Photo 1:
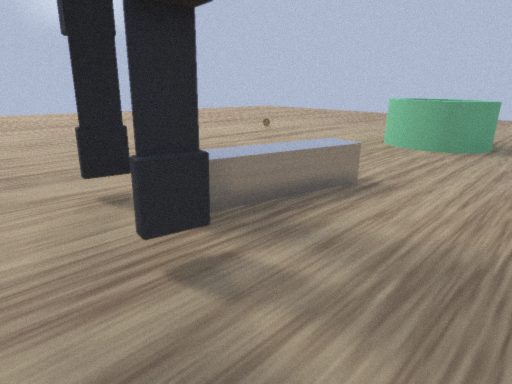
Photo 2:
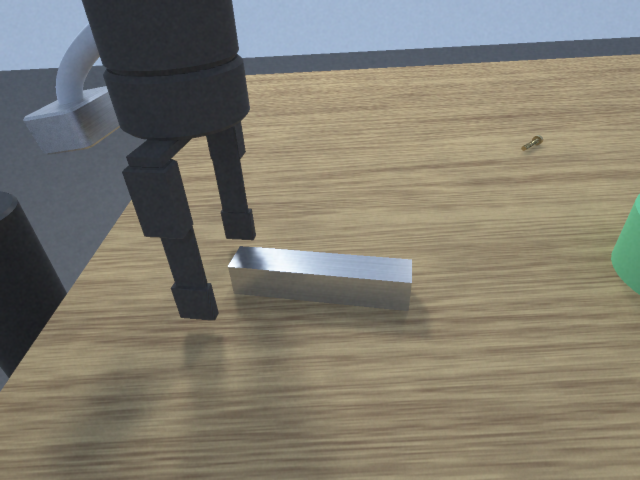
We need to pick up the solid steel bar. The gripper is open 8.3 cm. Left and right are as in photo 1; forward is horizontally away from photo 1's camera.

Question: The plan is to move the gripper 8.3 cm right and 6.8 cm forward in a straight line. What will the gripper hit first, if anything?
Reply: Nothing
